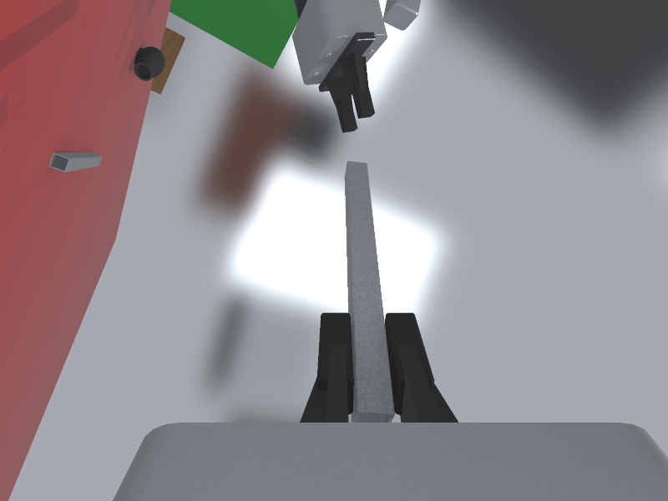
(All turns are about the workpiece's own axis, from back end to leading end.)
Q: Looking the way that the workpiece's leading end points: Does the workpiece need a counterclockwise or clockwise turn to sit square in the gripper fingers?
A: Counterclockwise

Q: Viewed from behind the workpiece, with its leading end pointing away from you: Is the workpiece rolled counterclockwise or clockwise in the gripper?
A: Clockwise

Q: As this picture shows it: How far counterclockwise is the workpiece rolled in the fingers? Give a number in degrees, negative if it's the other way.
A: -7.3

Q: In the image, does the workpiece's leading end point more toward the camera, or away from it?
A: Away
